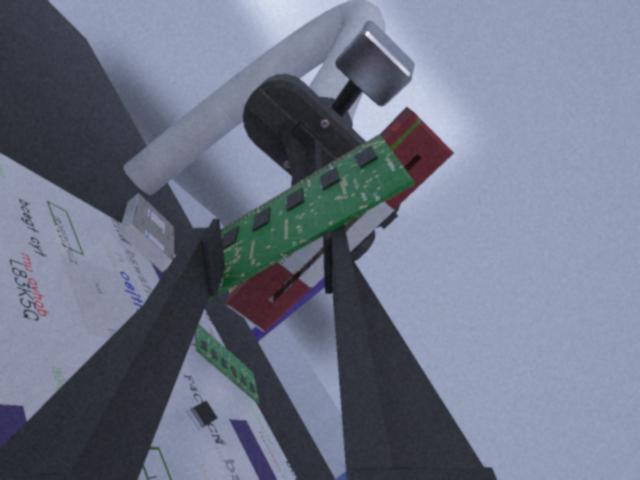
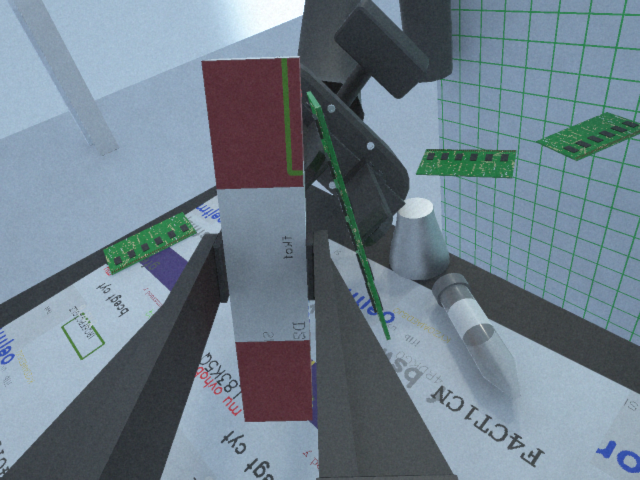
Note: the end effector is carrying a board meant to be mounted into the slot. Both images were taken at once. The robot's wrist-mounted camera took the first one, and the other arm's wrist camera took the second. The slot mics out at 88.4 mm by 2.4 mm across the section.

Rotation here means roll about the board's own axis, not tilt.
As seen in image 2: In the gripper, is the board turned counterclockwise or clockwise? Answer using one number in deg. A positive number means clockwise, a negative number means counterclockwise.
30
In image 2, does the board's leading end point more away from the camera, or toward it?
toward
